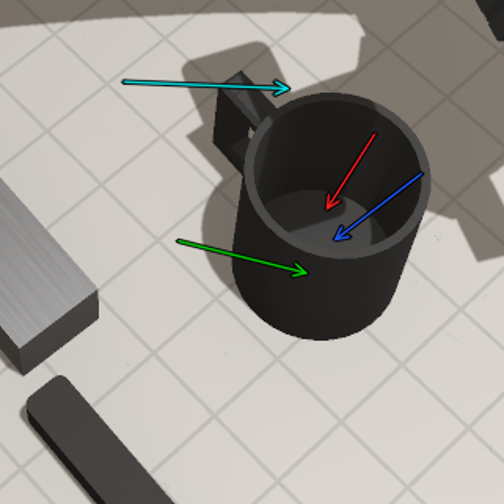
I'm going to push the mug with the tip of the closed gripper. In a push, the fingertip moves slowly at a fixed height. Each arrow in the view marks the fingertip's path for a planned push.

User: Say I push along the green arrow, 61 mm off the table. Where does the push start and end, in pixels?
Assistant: From (178, 240) to (306, 272)

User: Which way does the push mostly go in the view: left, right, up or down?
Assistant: right

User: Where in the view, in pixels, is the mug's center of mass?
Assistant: (313, 214)

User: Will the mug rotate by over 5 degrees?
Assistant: Yes
